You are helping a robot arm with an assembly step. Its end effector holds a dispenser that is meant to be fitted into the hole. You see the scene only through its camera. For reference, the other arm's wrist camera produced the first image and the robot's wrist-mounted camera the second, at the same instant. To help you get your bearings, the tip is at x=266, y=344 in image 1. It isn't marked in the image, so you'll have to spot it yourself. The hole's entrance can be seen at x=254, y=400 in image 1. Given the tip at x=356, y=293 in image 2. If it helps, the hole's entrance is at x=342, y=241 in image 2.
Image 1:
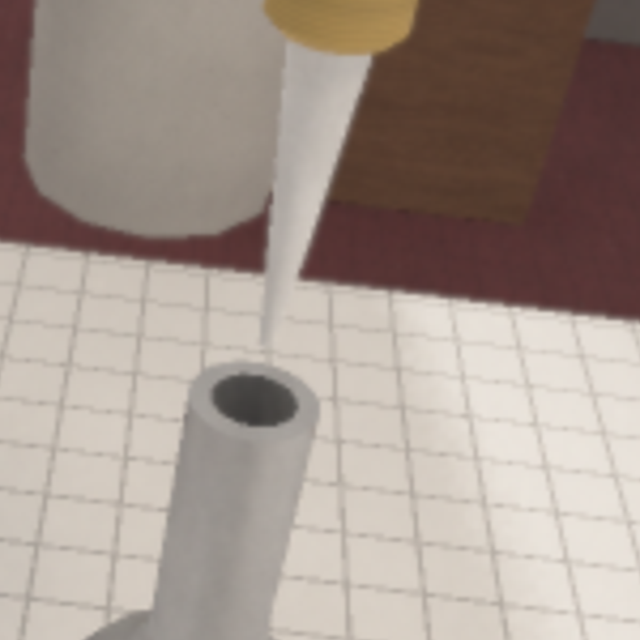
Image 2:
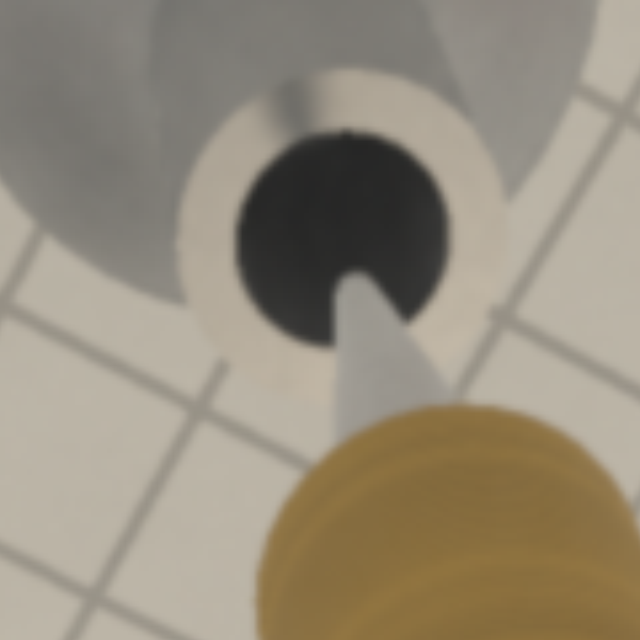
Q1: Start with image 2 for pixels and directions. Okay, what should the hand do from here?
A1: It's lined up and straight, so push it straight in.
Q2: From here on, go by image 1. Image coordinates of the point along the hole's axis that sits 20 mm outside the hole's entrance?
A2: x=298, y=186
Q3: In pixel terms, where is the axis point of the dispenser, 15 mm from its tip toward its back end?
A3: x=301, y=177
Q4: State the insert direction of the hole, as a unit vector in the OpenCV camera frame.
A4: [-0.09, 0.75, 0.66]
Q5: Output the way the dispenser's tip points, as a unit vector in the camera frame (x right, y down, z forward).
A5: [-0.10, 0.75, 0.65]
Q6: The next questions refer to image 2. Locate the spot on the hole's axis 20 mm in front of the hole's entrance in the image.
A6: x=397, y=431
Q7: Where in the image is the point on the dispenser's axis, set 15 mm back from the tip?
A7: x=403, y=443
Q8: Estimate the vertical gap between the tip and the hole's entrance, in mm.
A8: 5.8 mm
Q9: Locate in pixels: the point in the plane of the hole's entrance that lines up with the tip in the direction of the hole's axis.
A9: x=342, y=244
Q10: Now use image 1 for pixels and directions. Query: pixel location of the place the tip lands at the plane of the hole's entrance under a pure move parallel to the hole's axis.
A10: x=254, y=400
